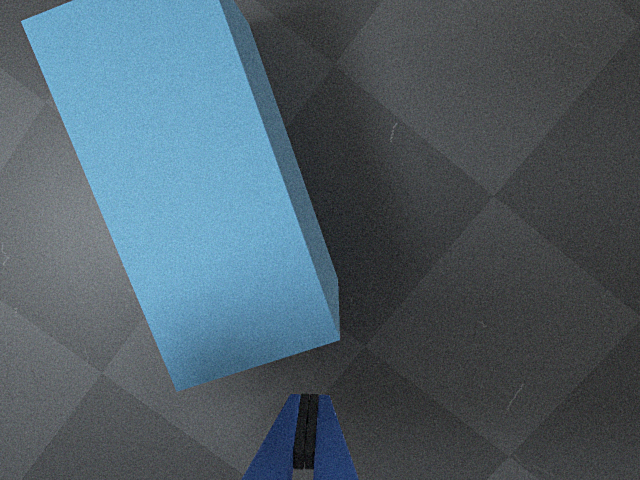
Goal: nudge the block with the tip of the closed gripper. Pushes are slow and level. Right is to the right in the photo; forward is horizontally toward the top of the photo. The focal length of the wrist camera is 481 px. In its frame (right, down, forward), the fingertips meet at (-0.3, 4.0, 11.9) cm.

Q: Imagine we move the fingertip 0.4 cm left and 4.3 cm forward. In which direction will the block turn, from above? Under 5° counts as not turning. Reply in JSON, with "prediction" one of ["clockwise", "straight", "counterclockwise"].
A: {"prediction": "counterclockwise"}

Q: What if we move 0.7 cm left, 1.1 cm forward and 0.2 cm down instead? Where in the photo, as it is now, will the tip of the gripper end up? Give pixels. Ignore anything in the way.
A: (280, 356)

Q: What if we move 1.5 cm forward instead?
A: (309, 344)

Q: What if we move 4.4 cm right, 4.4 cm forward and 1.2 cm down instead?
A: (485, 220)

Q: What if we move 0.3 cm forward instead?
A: (309, 390)

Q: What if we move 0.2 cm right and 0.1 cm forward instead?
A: (316, 399)
